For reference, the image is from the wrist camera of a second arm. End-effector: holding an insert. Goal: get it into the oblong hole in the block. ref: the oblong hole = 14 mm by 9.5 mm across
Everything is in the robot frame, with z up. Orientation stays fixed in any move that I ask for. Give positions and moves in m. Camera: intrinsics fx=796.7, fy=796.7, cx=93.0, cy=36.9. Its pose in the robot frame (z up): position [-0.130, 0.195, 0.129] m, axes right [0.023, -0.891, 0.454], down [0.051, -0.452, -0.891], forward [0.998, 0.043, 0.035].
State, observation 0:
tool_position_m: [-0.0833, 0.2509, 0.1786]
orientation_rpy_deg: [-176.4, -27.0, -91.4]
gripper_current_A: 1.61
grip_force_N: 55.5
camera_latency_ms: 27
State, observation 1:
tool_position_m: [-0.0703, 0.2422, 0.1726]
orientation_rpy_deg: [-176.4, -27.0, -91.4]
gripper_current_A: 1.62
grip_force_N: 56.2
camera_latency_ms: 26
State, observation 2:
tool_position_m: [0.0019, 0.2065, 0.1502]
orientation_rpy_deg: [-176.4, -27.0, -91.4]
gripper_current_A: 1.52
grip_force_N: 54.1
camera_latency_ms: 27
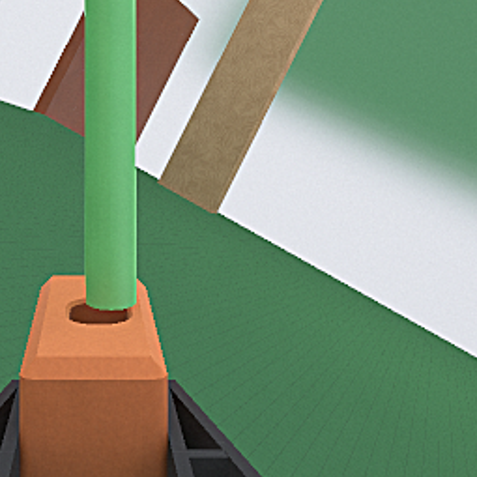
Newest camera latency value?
27 ms
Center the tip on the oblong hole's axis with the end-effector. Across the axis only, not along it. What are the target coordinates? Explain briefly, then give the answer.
Now at [0.0019, 0.2065, 0.1502]
Move by [-0.0021, 0.0018, -0.0009]
x: 0.0019 - 0.0021 = -0.0002
y: 0.2065 + 0.0018 = 0.2083
z: 0.1502 - 0.0009 = 0.1493
Answer: [-0.0002, 0.2083, 0.1493]
